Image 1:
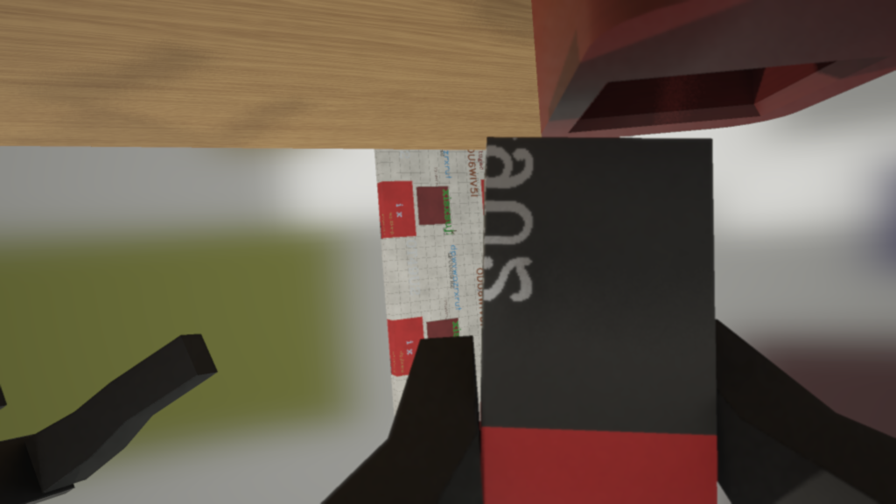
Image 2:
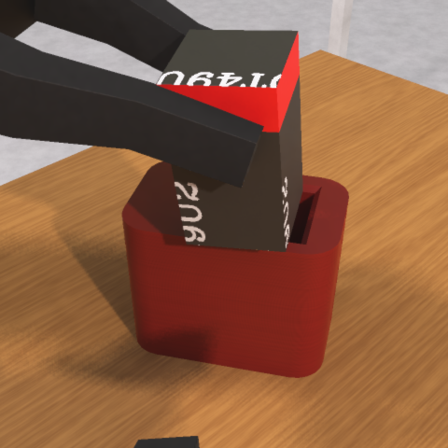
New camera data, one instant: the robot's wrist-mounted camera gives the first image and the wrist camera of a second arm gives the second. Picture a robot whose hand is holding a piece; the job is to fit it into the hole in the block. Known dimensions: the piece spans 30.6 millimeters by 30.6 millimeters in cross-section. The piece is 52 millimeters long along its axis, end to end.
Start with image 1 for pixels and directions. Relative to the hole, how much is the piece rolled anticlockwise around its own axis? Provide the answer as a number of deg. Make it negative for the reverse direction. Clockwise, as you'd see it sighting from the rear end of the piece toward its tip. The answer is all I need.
0
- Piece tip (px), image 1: [579, 162]
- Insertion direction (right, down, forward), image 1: [-0.07, -1.00, -0.01]
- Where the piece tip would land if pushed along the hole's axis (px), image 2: [245, 238]
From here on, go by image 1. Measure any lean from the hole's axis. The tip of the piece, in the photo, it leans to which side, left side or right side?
right
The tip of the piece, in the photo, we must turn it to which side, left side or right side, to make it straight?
left
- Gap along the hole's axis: 8.3 mm
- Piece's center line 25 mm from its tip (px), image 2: [239, 146]
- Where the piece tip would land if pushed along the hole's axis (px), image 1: [575, 111]
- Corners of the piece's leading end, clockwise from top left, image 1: [486, 136], [713, 137], [648, 182], [484, 180]
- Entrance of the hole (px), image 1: [697, 102]
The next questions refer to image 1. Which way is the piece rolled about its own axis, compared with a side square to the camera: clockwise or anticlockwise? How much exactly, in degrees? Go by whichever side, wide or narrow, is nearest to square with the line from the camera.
9° clockwise
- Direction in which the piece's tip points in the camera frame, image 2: [0.09, 0.68, 0.73]
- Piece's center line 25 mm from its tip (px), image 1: [578, 317]
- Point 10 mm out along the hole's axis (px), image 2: [262, 180]
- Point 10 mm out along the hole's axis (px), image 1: [701, 163]
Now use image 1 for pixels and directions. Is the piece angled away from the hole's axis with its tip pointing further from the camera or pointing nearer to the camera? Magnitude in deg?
6° further
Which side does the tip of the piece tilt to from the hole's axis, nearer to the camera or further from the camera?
Further
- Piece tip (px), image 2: [246, 216]
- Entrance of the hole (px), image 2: [261, 206]
